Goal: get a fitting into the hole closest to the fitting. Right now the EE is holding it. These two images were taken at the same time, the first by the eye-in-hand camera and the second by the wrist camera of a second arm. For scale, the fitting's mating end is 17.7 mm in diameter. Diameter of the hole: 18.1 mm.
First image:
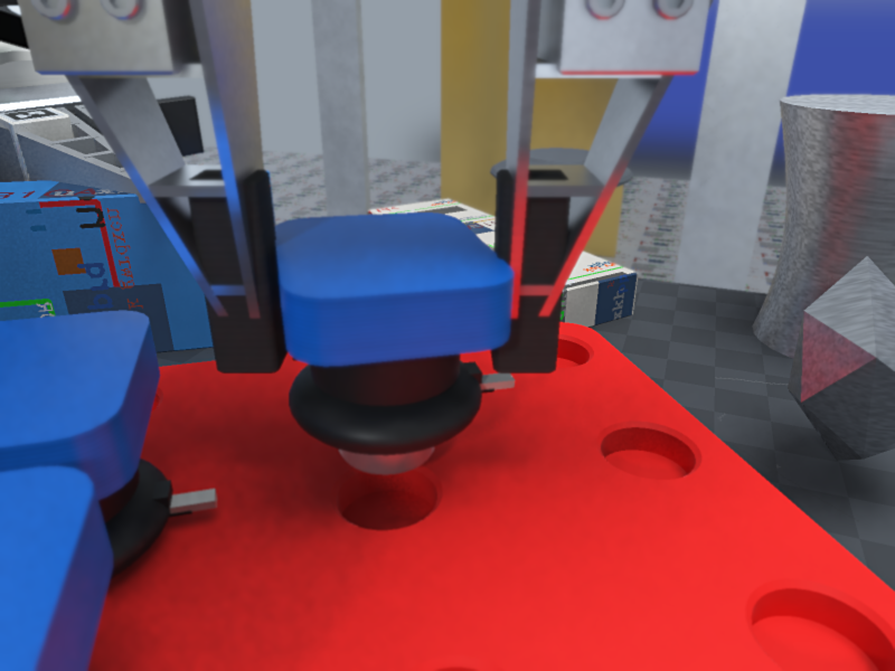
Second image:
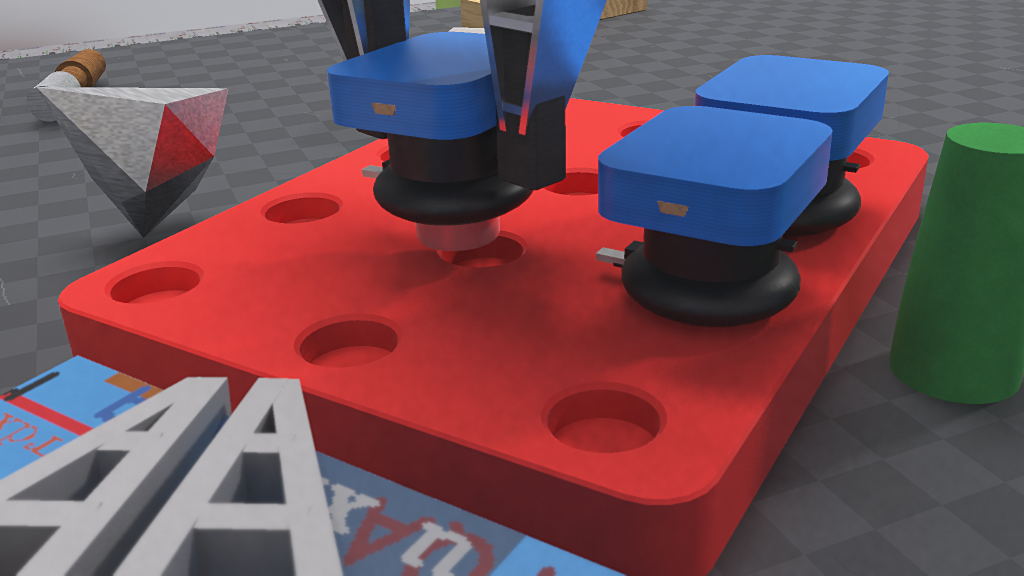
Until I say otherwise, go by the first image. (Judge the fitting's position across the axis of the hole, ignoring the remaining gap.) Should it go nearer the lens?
Yes
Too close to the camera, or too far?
Too far.
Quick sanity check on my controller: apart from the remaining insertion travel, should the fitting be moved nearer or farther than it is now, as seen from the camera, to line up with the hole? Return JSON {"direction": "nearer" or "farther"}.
{"direction": "nearer"}
